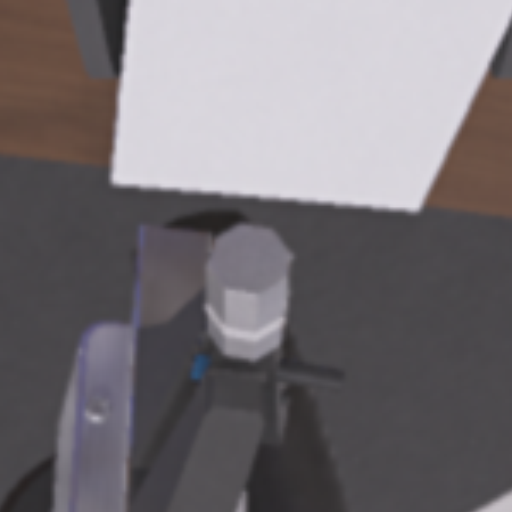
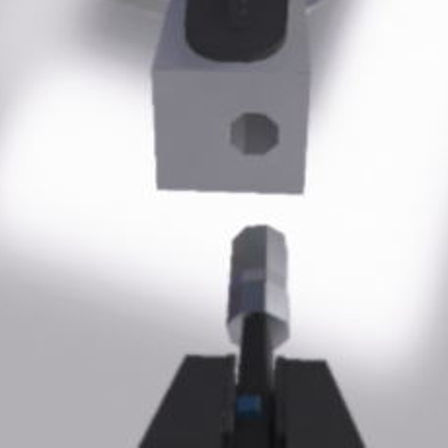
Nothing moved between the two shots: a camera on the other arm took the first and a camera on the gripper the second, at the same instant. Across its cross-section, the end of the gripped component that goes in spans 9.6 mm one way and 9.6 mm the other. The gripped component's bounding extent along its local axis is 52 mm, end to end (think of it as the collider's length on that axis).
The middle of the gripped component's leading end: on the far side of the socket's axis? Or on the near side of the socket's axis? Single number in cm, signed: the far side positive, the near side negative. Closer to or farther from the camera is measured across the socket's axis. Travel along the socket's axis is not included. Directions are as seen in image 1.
-0.12
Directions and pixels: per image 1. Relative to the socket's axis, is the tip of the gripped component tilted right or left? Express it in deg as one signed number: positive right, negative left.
-7
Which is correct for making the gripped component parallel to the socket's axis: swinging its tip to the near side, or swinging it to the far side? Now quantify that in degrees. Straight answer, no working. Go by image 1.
Far side, 1 degree
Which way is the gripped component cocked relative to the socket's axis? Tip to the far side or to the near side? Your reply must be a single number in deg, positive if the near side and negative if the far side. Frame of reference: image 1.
1
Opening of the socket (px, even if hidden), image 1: (266, 102)
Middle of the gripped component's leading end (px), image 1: (249, 258)
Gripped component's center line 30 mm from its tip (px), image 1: (245, 361)
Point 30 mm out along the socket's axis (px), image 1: (229, 244)
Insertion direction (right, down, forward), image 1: [0.17, -0.42, -0.89]
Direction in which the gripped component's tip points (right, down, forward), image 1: [0.06, -0.43, -0.90]
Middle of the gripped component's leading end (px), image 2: (260, 242)
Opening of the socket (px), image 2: (254, 134)
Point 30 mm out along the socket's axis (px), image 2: (250, 231)
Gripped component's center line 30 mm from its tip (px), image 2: (256, 402)
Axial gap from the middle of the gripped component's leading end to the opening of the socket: 3.00 cm
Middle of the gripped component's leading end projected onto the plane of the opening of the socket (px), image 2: (262, 144)
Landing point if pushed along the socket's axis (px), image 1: (289, 119)
